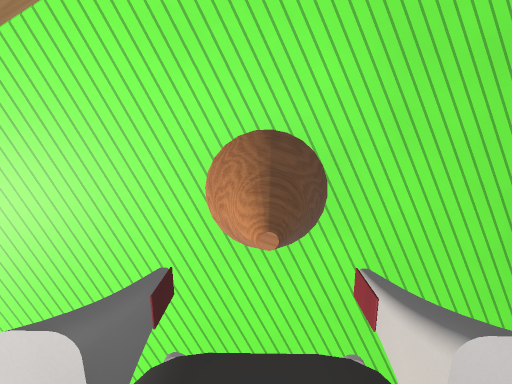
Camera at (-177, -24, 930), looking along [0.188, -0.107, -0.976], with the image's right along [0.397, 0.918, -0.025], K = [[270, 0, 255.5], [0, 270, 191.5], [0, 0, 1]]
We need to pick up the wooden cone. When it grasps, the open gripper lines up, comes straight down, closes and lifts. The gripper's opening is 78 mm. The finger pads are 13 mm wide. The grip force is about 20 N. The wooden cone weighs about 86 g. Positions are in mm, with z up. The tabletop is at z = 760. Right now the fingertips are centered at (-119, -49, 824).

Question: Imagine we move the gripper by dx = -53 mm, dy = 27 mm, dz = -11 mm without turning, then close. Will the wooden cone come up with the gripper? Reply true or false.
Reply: false

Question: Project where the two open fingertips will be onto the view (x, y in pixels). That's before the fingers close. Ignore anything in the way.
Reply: (181, 140) and (366, 138)

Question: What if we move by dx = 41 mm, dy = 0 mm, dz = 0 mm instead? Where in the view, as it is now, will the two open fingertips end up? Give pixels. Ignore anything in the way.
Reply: (213, 355) and (384, 357)

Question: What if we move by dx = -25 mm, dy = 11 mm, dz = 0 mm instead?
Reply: (169, 221) and (360, 222)

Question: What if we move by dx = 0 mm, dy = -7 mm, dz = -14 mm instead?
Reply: (169, 270) and (331, 271)

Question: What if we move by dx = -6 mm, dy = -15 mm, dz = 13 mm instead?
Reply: (122, 299) and (323, 301)
